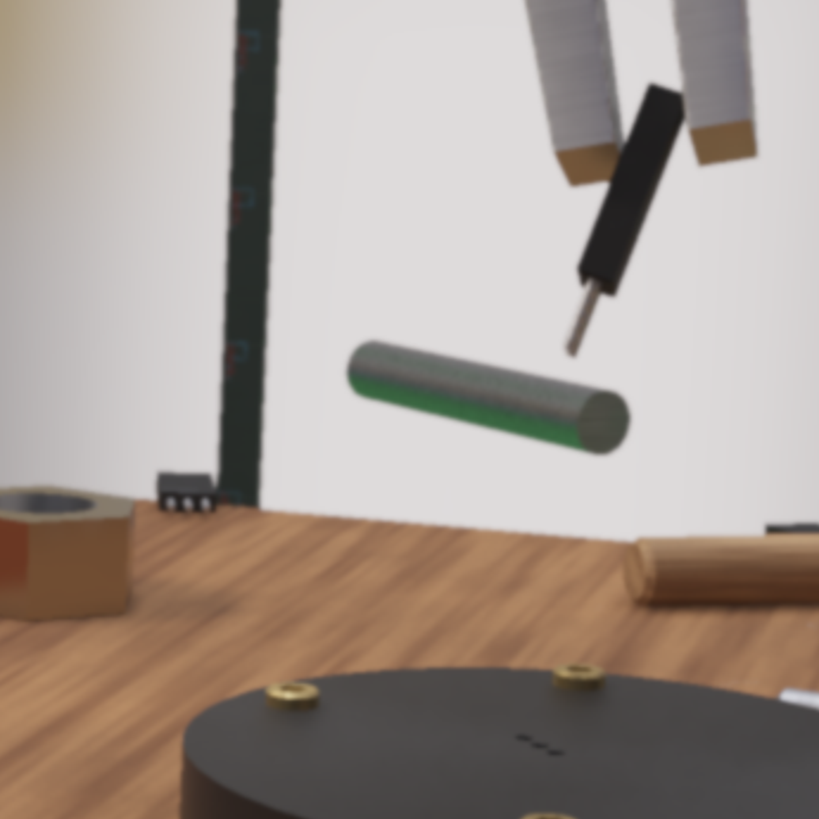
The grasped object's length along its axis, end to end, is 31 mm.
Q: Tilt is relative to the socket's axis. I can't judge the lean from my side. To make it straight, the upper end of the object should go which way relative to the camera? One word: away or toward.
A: toward

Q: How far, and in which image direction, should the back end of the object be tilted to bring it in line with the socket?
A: 18° to the left

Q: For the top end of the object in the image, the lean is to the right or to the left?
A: right

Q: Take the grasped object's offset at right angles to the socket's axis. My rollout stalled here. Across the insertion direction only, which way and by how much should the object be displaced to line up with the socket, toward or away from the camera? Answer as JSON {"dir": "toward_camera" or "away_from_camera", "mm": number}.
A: {"dir": "toward_camera", "mm": 11.4}

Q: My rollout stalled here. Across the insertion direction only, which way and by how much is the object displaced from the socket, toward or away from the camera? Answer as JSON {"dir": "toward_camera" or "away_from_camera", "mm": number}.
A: {"dir": "away_from_camera", "mm": 11.4}

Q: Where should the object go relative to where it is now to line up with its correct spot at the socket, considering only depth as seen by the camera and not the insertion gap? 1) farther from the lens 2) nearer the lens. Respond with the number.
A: 2
